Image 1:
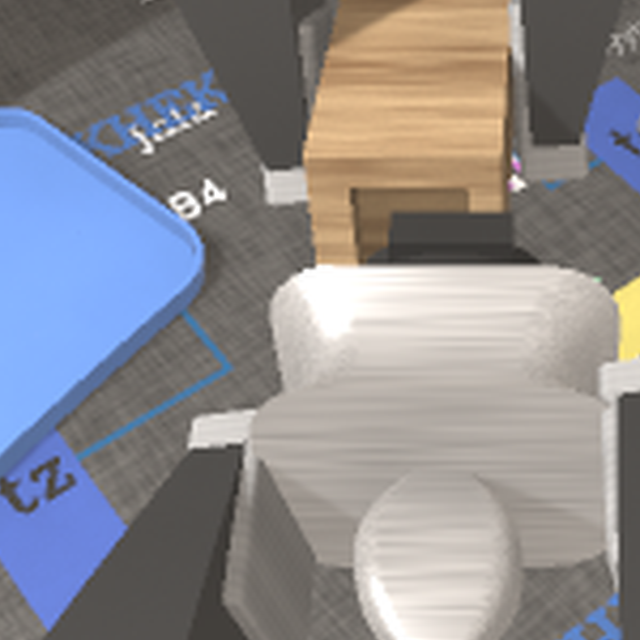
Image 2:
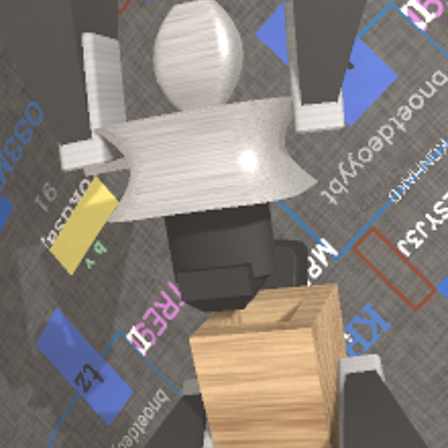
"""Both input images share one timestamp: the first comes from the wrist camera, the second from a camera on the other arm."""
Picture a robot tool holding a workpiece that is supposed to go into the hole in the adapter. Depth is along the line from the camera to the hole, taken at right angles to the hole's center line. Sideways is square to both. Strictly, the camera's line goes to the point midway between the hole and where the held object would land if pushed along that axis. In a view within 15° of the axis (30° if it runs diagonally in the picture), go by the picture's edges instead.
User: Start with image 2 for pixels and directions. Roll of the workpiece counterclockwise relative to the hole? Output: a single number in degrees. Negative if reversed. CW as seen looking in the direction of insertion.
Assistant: 0
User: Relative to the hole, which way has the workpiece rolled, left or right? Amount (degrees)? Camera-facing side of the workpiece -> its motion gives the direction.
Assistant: 0°
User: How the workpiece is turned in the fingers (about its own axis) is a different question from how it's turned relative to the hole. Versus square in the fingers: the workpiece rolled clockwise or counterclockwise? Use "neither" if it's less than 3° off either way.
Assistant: clockwise
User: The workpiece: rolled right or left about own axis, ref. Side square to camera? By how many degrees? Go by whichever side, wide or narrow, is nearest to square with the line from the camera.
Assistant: left, 21°
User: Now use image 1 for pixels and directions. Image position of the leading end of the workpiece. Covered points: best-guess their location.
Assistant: (456, 237)
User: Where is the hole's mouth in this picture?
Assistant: (411, 234)
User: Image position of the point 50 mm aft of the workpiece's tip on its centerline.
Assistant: (438, 578)
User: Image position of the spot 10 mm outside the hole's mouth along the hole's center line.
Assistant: (405, 290)
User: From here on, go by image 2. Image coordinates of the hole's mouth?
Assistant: (262, 311)
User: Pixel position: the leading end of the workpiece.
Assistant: (230, 304)
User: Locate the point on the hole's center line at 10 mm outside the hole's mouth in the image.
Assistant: (254, 263)
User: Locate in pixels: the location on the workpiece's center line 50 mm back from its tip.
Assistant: (197, 49)
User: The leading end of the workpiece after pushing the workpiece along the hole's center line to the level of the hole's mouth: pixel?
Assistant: (233, 317)
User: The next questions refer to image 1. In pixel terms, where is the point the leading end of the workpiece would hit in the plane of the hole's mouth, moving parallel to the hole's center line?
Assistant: (457, 222)
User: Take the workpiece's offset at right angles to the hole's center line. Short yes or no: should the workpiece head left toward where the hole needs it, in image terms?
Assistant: Yes
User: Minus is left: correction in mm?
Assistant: -5.5 mm
